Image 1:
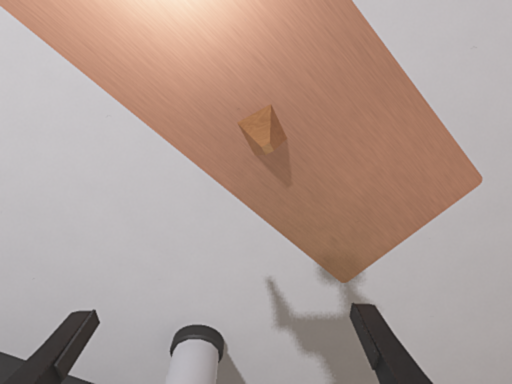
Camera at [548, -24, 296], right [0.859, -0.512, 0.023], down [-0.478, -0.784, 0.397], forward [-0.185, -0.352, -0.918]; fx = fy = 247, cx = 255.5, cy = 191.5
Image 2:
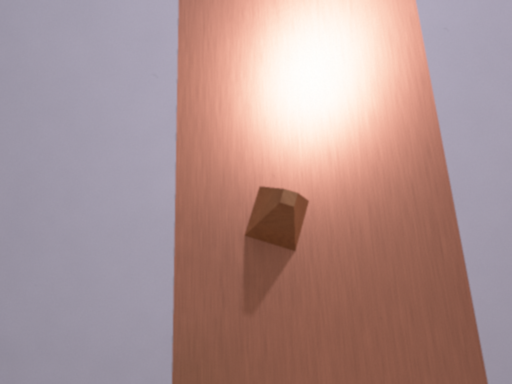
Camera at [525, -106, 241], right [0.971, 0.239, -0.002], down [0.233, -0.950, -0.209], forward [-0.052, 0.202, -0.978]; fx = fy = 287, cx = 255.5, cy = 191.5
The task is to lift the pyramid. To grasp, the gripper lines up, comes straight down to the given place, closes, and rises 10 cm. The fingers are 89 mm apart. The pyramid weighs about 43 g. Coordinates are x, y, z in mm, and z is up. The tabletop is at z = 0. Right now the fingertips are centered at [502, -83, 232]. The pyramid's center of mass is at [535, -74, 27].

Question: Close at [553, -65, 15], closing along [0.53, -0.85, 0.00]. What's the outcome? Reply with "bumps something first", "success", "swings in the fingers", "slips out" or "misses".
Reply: slips out
